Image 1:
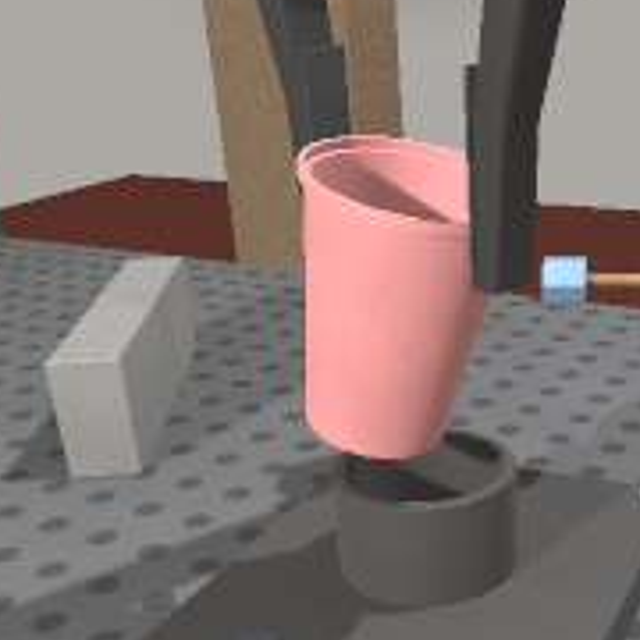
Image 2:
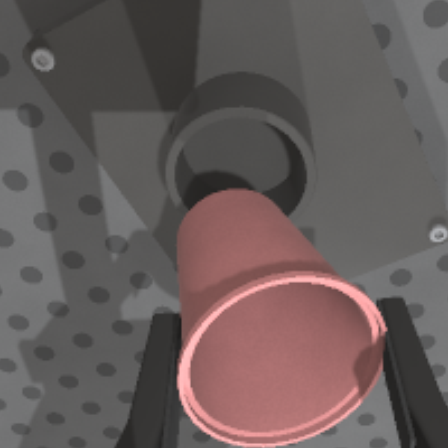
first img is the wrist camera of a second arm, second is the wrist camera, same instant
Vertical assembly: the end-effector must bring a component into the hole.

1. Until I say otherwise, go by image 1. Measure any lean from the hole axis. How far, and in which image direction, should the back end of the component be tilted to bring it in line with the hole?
12° to the left
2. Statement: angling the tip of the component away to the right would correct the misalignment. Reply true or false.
true
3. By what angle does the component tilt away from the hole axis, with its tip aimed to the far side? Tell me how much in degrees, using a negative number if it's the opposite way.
9
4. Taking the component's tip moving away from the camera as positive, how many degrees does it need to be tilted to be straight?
-9°
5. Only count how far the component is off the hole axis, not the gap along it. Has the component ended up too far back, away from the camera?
No
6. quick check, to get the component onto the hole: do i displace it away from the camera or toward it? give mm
away from the camera, 4.6 mm
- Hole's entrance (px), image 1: (424, 464)
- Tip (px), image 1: (375, 419)
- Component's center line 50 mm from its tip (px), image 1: (413, 194)
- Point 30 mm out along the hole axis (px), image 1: (417, 337)
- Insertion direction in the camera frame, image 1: [0.04, 0.88, 0.47]
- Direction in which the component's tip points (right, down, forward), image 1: [-0.18, 0.80, 0.57]
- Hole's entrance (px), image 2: (240, 178)
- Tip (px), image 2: (232, 239)
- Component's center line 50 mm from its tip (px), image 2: (282, 358)
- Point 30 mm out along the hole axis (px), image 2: (237, 241)
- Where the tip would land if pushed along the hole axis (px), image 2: (233, 211)
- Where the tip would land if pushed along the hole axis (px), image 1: (380, 476)
